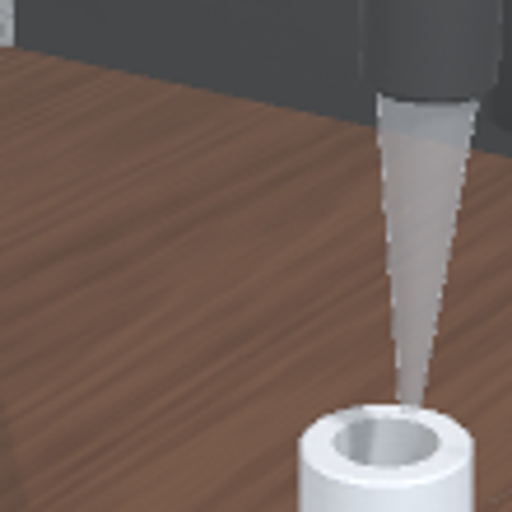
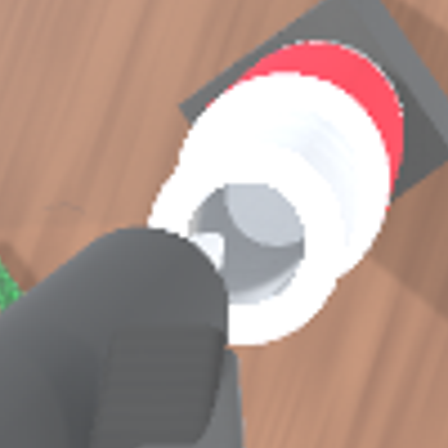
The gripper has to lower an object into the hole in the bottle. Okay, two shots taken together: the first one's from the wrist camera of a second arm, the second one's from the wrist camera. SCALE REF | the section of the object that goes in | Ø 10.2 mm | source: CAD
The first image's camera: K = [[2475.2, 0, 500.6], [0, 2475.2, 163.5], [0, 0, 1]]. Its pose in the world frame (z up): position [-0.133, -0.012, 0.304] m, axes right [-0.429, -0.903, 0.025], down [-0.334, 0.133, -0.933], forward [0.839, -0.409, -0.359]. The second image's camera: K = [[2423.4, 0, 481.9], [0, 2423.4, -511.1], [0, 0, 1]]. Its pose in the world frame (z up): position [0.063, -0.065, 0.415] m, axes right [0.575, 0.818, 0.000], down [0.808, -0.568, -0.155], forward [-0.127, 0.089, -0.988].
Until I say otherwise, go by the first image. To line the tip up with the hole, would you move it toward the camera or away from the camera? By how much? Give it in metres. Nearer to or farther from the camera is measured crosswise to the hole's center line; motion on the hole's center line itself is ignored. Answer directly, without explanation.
away, 0.0010 m
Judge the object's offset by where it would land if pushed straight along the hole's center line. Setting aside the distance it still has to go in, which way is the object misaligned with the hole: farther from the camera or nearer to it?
Nearer
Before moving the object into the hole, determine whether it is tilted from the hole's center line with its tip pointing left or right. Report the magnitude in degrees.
left, 2°
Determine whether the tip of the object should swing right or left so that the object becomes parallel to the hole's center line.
right
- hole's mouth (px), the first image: (386, 441)
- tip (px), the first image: (409, 411)
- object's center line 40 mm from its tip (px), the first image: (430, 42)
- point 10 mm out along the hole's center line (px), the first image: (387, 354)
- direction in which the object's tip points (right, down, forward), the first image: [-0.06, 0.93, 0.36]
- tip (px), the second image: (213, 244)
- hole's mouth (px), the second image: (245, 242)
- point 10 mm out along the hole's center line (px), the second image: (234, 260)
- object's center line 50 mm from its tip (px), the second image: (107, 354)
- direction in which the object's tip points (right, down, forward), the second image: [0.04, 0.15, 0.99]
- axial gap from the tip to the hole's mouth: 0.0041 m
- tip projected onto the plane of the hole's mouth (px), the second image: (218, 237)
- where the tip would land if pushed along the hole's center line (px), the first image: (409, 446)
